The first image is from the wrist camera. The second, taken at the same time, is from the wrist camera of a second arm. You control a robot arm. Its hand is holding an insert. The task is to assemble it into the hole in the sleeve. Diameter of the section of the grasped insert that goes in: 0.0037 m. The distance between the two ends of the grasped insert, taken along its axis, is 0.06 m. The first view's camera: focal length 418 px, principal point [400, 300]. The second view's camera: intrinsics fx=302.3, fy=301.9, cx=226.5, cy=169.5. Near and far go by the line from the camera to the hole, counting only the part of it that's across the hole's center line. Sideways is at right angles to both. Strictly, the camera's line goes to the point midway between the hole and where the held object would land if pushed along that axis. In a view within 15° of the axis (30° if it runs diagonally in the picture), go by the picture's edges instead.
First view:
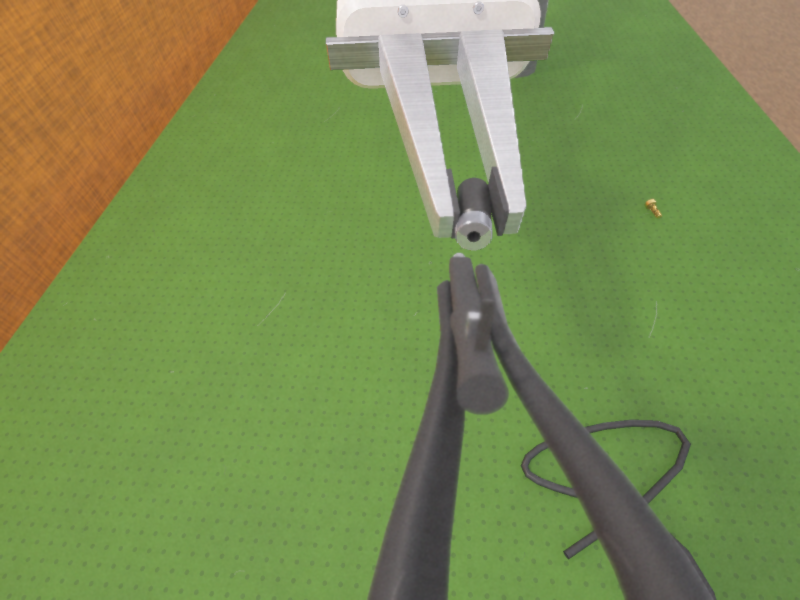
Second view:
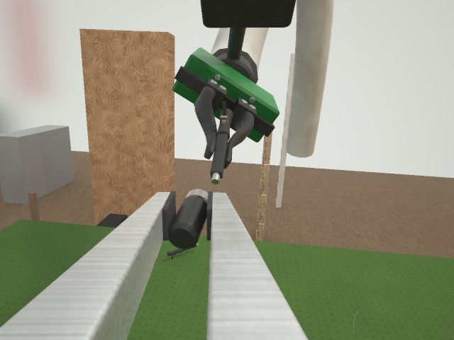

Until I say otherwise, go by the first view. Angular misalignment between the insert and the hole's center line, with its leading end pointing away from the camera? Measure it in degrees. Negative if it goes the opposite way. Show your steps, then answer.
If it were straight, the insert would be seen about 39° from end-on
It's seen about 21° from end-on
Its rear end leans 39 - 21 = 18° closer to the camera, so its leading end points farther from the camera
So: 18

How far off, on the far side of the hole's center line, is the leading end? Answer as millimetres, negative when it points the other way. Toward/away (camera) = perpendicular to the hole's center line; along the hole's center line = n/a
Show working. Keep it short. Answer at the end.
The first view: leading end at [458, 258], hole at [473, 236]
The second view: leading end at [215, 181], hole at [199, 200]
Let g be the gap along the axis, d the offset away from the first view's camera, and s the offset to the right in the first view
s ≈ -4.4 mm
In the first view it looks 6.0 mm out along the axis: 0.59 g + 0.81 d + 0.02 s = 6.0
In the second view it looks 11.0 mm out along the axis: 0.53 g - 0.81 d - 0.25 s = 11.0
Solving: g = 14.3 mm, d = -2.9 mm
So: -2.9

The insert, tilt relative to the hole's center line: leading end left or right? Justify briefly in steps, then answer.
Leading end at [458, 258]
50 mm back along its center line: [476, 357]
If it were straight, that would be at [454, 415]
The difference has a component of 21.0 px right
At about 5.3 px/mm, that's 21.0 / 5.3 = 4.0 mm
Its rear end leans asin(4.0 / 50) = 5° that way, so its leading end points left
So: left
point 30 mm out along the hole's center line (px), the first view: [474, 304]
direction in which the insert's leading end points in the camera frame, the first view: [0.06, -0.44, 0.89]
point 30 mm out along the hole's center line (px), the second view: [211, 172]
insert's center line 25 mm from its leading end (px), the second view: [220, 149]
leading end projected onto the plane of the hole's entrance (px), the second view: [209, 196]
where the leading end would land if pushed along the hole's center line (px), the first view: [459, 229]

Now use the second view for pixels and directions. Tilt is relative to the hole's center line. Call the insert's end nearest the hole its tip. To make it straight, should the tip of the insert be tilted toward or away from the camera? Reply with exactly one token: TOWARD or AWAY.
TOWARD

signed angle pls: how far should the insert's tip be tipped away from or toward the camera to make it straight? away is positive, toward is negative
-17°
